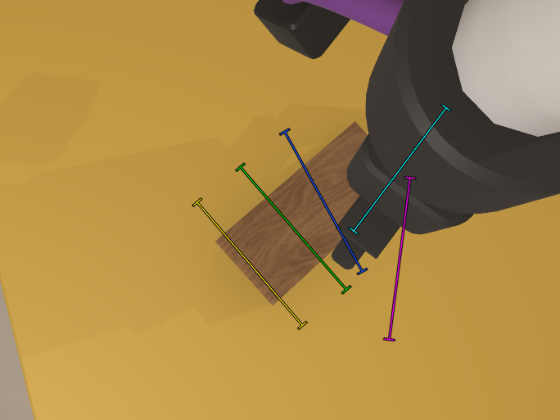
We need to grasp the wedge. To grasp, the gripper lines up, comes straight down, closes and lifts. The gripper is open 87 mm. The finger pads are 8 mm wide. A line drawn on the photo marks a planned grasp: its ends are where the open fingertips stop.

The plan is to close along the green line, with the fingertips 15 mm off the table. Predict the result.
It's held firmly, and lifts cleanly.
